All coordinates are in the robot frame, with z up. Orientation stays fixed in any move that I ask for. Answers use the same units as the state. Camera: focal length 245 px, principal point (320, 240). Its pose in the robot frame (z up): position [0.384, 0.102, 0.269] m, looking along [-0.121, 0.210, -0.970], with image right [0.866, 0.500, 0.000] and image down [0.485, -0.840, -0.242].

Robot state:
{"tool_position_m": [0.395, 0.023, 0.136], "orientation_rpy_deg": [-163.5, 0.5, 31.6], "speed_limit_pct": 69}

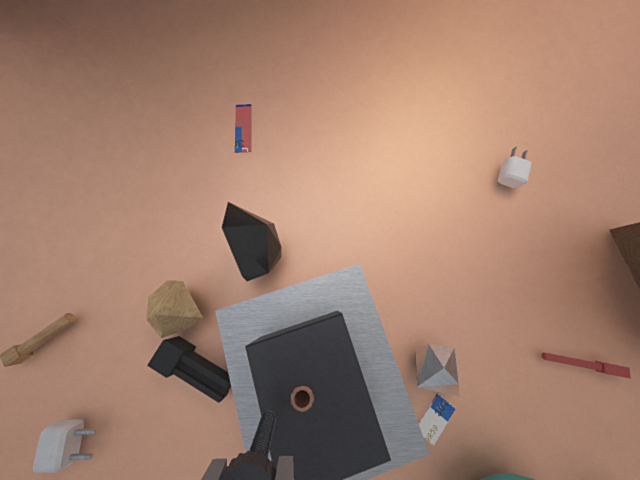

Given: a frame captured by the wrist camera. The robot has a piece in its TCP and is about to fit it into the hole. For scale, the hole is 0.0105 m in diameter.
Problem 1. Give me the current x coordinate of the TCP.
0.395
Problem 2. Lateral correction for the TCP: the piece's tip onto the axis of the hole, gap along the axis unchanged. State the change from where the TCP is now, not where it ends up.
[0.013, 0.016, 0.000]
